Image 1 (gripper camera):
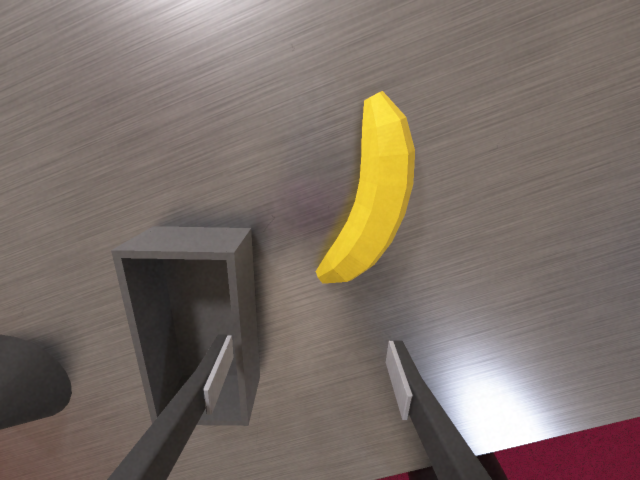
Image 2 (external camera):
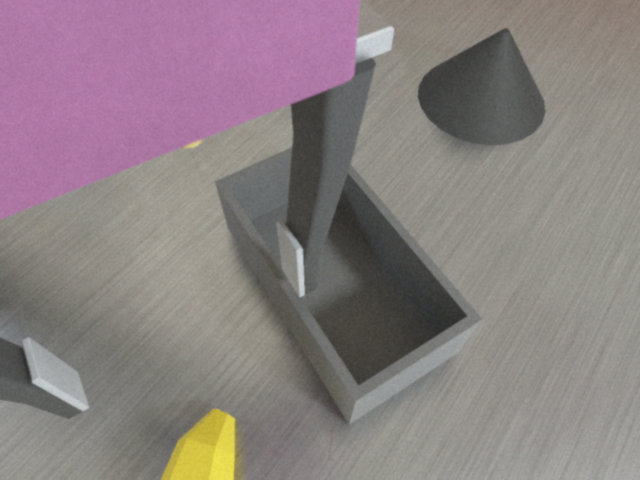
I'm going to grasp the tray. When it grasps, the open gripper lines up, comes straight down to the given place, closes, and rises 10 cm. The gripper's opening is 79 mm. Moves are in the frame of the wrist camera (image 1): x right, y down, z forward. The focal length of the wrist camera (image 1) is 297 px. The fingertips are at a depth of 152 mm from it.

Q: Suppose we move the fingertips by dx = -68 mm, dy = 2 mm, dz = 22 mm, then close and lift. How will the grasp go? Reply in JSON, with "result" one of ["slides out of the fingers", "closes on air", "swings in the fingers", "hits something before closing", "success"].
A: {"result": "success"}

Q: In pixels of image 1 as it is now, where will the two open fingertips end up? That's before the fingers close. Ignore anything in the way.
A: (126, 335) and (262, 340)

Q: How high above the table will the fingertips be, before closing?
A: 28 mm

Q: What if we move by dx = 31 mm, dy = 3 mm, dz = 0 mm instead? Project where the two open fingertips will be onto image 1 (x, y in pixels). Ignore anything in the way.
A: (294, 352) and (447, 357)

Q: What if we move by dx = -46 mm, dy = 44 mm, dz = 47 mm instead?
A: (185, 387) and (303, 390)

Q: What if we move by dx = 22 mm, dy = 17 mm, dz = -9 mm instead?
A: (272, 389) and (435, 394)
